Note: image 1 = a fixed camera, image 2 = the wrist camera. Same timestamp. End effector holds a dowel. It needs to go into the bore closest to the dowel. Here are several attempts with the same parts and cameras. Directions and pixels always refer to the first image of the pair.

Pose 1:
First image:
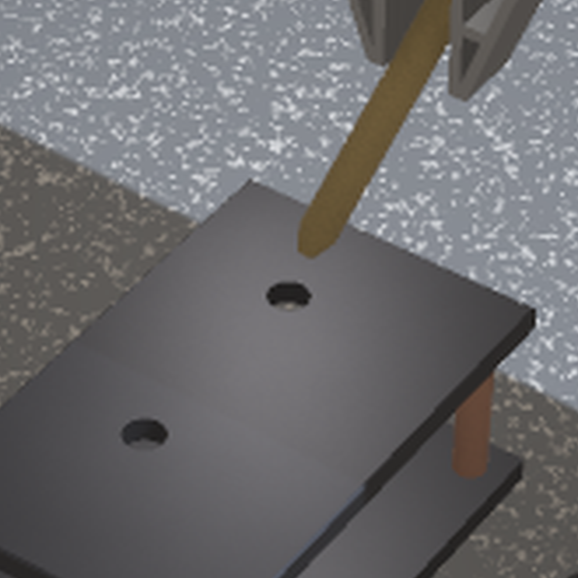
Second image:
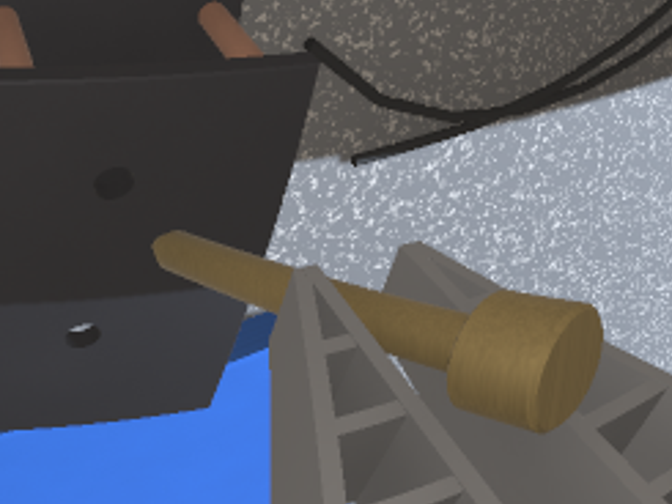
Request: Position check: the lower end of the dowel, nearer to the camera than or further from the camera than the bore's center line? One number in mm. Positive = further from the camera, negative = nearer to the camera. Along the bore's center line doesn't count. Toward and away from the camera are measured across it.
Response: -4.2

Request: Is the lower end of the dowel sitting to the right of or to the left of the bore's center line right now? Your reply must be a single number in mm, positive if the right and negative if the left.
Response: 2.1

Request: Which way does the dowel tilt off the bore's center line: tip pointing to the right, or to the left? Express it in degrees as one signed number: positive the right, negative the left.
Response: -25

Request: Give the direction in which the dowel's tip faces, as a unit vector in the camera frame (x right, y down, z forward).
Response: [-0.46, 0.82, 0.35]

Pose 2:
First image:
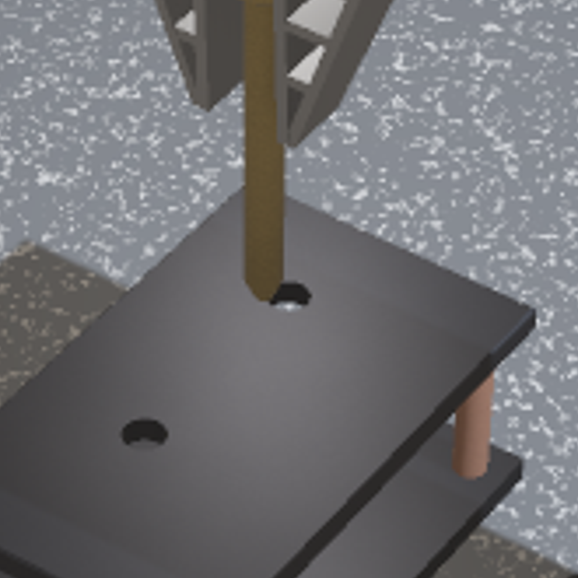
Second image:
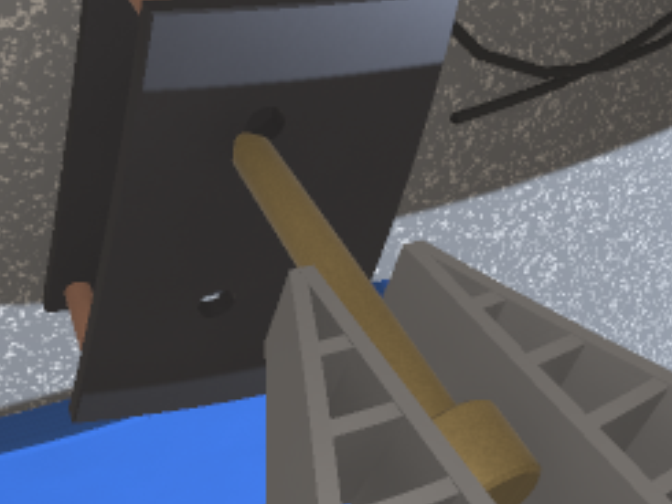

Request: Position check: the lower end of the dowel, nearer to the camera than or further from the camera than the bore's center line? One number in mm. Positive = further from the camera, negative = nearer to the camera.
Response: -0.1

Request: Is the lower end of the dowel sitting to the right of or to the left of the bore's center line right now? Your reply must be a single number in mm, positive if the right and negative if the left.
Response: -3.4

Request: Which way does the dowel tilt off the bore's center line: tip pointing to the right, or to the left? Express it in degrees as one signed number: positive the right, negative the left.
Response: 1

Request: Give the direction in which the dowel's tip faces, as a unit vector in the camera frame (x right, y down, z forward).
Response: [-0.03, 0.78, 0.63]

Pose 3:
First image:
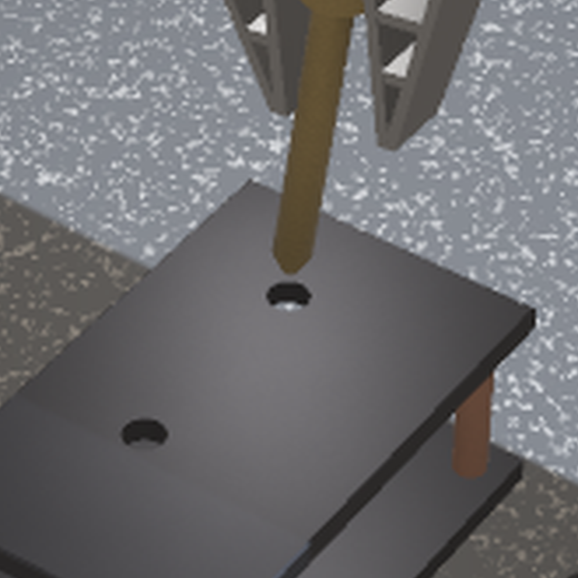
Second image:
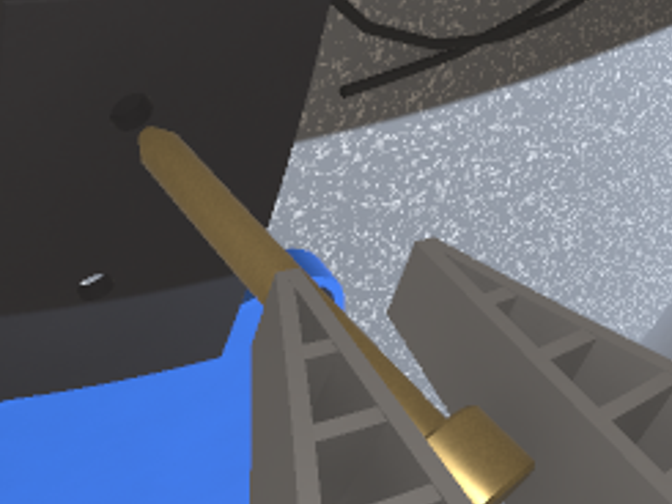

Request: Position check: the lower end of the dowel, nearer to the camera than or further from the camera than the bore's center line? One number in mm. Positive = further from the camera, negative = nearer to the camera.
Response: -0.1

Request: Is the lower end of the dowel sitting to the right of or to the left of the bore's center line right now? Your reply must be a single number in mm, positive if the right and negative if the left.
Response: 0.0

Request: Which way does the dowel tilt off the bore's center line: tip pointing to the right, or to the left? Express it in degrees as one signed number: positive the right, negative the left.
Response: -5

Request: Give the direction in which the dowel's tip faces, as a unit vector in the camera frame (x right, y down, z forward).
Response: [-0.13, 0.68, 0.72]
